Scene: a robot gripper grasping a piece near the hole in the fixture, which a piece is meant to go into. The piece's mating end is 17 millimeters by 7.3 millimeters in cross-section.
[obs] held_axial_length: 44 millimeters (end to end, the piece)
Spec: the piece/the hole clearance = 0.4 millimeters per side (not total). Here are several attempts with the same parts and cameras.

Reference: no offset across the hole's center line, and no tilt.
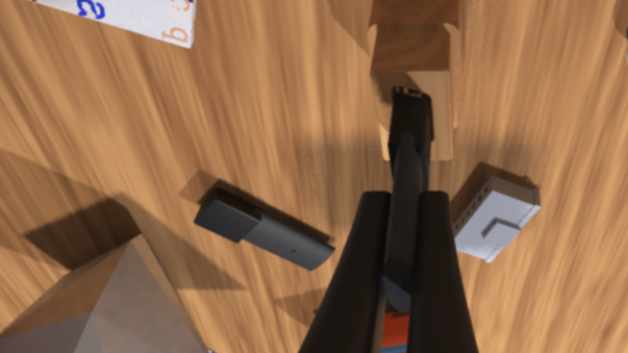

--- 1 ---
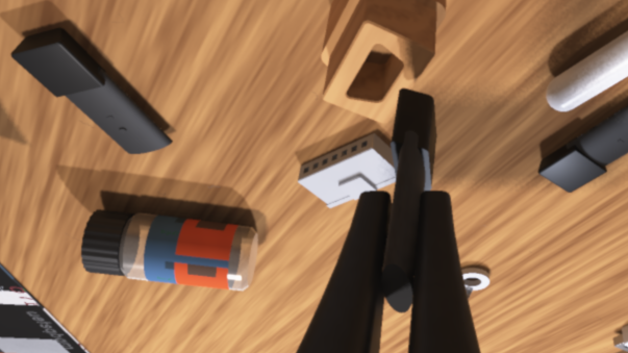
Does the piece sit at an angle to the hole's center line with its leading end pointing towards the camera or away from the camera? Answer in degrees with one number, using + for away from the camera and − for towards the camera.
+2
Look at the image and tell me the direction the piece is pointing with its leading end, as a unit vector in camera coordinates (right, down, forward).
[0.04, -0.81, 0.58]

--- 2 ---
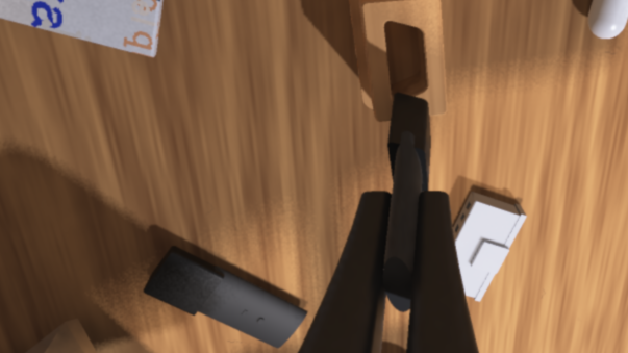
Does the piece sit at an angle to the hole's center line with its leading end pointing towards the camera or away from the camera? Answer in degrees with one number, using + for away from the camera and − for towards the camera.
-16
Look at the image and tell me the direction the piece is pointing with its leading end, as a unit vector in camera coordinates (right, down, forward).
[0.01, -0.77, 0.64]

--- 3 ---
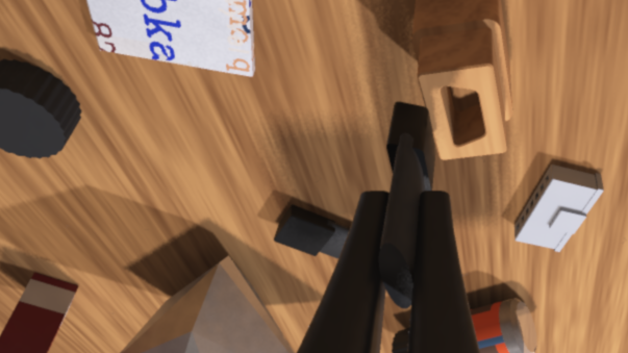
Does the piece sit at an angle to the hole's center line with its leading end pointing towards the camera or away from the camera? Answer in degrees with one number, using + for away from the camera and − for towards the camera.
+7
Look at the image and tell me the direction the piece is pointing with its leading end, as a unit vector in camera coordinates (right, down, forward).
[0.02, -0.69, 0.72]

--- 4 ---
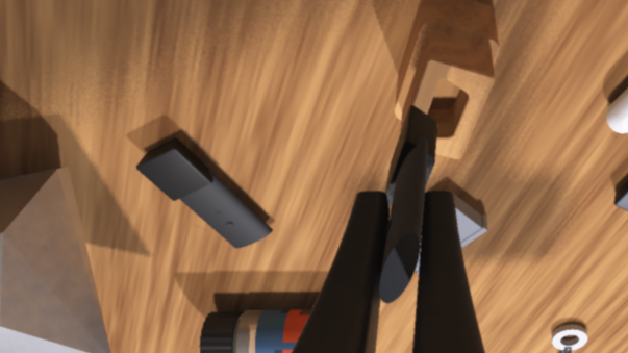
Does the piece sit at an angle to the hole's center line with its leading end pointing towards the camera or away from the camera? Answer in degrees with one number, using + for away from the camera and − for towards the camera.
+6
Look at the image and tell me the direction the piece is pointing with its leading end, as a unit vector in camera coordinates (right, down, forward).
[0.00, -0.62, 0.78]

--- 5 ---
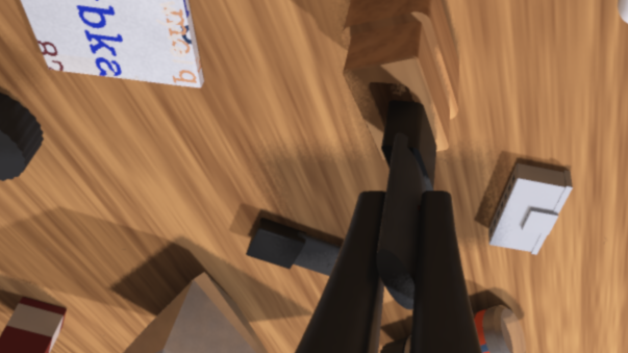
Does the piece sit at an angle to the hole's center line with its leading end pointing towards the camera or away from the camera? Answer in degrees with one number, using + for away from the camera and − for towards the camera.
+3
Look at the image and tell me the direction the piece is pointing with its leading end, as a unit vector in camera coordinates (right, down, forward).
[0.01, -0.72, 0.69]
